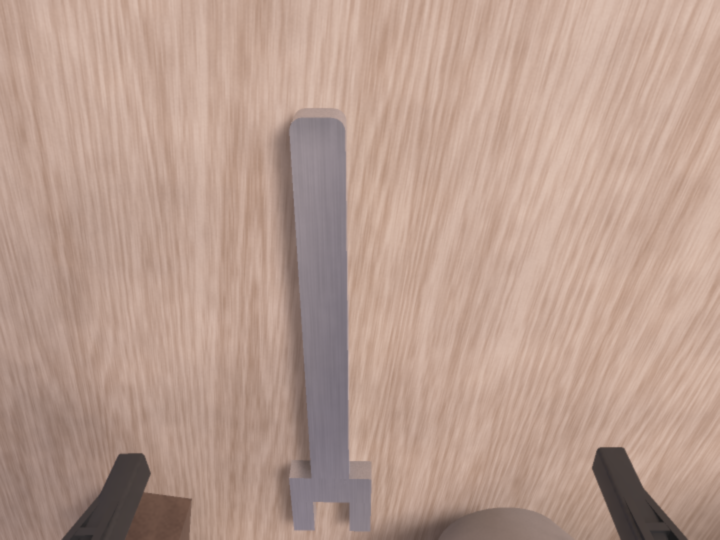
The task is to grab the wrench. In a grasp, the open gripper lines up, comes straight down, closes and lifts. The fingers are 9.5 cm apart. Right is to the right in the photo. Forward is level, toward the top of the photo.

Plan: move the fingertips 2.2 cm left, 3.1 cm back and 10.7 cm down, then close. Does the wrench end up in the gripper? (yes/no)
no

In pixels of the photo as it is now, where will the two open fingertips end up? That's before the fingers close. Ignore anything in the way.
[197, 299] and [432, 294]

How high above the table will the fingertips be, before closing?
1.6 cm
